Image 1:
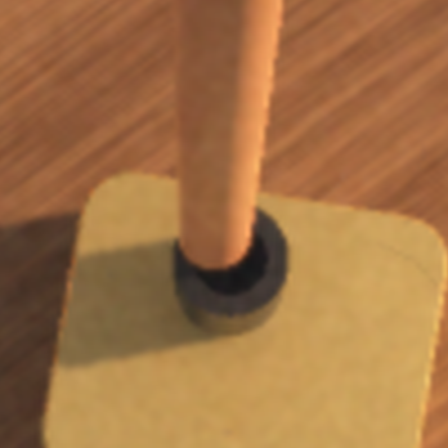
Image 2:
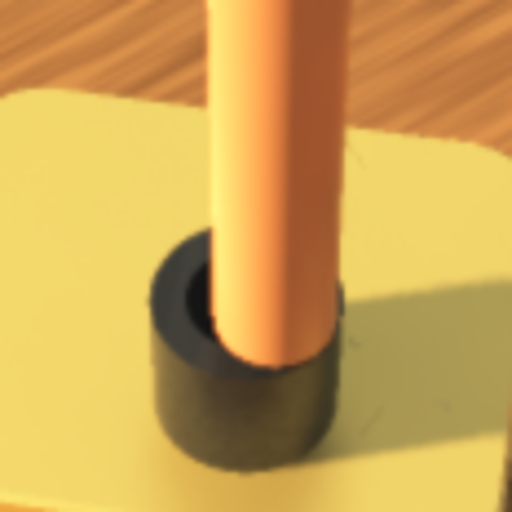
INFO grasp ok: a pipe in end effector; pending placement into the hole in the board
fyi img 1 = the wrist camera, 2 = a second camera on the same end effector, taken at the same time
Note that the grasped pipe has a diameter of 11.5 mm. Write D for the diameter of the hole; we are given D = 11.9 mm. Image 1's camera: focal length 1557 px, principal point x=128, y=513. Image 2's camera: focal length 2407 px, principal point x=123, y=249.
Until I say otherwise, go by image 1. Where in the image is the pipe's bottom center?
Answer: x=213, y=233
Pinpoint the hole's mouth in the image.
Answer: x=230, y=258
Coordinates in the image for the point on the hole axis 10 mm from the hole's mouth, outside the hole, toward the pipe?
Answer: x=231, y=243
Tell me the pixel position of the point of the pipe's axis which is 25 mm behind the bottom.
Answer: x=216, y=181
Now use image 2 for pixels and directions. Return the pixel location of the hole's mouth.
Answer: x=246, y=298
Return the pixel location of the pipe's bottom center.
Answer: x=275, y=314
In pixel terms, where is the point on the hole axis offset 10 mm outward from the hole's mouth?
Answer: x=247, y=233
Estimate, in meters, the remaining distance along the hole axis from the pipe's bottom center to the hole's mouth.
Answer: 0.0023 m
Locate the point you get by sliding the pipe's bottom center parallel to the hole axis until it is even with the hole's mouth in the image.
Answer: x=275, y=329
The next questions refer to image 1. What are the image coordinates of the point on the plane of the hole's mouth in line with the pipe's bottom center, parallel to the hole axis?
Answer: x=213, y=237
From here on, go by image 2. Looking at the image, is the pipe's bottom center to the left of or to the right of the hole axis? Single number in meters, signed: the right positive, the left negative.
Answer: 0.0028
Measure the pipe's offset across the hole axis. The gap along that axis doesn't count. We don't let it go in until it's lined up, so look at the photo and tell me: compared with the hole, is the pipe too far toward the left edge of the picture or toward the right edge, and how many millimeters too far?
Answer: Toward the right edge, 2.8 mm
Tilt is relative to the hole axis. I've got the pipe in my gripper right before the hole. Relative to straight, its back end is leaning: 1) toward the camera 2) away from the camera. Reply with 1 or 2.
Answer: 1
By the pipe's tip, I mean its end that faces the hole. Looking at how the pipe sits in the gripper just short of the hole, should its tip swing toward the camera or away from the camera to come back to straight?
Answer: Its tip should swing 2° toward the camera.
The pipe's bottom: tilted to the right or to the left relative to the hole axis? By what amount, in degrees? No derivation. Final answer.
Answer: 1 degree right
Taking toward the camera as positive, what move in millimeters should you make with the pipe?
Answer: -3.5 mm
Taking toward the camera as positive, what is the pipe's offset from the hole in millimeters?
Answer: 3.5 mm
